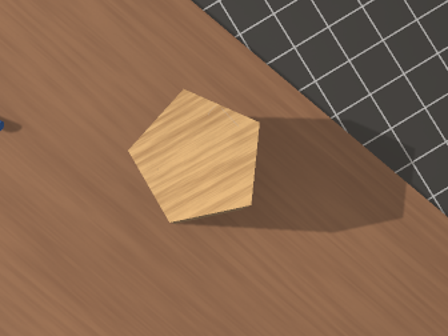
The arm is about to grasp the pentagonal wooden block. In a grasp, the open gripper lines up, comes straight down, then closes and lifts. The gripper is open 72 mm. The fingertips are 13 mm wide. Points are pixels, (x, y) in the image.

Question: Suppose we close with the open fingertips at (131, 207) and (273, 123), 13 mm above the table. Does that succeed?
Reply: Yes
